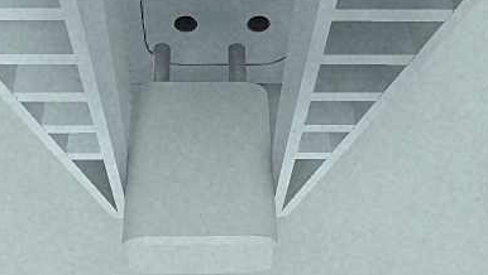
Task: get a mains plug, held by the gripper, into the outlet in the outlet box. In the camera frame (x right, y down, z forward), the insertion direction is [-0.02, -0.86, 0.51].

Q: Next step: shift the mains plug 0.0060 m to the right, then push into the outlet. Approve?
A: Yes. It's already straight, so go ahead.
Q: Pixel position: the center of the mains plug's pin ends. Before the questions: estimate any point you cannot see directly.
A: (199, 47)
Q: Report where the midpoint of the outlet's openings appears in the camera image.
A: (222, 24)
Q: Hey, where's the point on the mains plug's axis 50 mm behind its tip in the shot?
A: (200, 223)
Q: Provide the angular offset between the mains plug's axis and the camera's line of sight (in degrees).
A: 48 deg
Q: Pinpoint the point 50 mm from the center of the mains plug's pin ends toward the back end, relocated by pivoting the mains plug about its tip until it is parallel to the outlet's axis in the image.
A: (200, 223)
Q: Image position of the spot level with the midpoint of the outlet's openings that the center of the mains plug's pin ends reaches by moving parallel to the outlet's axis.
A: (199, 25)
